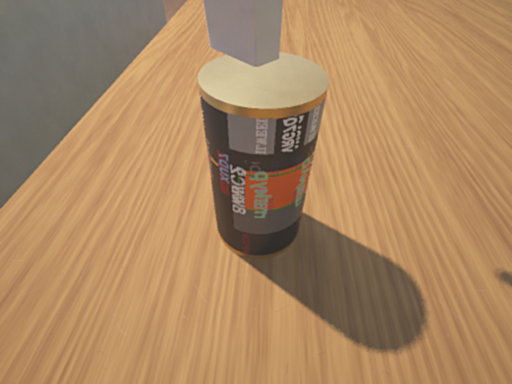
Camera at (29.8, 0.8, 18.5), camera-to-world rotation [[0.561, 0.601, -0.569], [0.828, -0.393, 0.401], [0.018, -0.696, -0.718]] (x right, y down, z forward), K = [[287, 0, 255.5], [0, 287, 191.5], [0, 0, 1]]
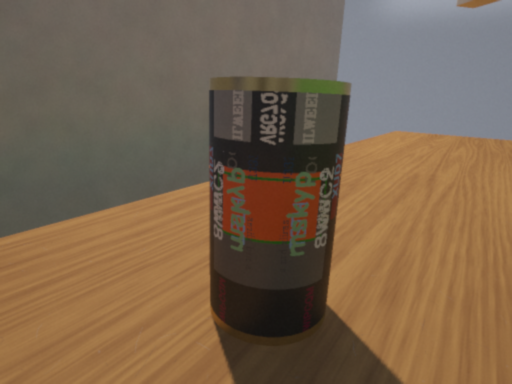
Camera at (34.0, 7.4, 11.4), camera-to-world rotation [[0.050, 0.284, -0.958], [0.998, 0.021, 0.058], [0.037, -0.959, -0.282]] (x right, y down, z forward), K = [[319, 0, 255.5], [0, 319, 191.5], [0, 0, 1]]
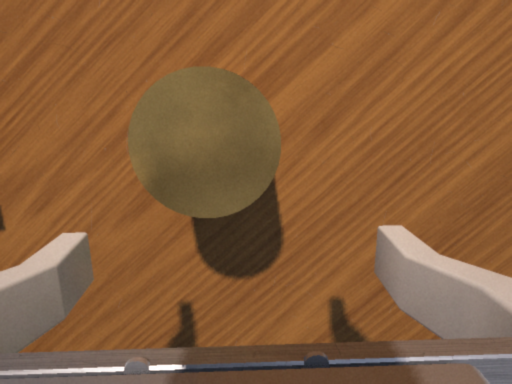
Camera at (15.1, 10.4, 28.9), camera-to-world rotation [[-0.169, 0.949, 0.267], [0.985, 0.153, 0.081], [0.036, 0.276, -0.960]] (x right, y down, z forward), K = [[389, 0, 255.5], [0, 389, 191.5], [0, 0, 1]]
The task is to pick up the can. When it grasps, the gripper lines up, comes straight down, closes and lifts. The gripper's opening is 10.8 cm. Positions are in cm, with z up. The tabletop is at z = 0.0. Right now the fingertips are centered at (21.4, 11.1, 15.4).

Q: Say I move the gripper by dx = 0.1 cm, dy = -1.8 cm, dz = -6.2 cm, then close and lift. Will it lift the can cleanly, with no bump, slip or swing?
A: No
